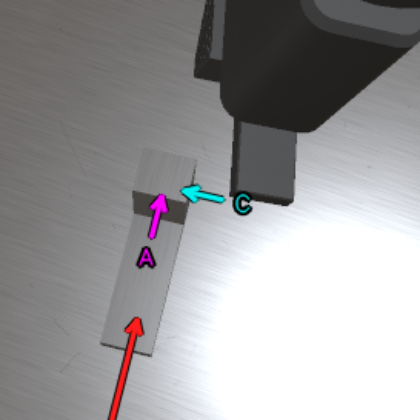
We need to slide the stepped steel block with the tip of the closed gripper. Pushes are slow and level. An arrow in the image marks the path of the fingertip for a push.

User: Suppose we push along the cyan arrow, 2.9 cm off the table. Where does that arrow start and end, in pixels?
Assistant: From (221, 199) to (184, 191)

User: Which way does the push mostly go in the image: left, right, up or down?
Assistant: left

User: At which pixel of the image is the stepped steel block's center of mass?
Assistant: (155, 226)

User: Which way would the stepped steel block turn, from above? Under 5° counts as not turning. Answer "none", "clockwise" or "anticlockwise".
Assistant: anticlockwise
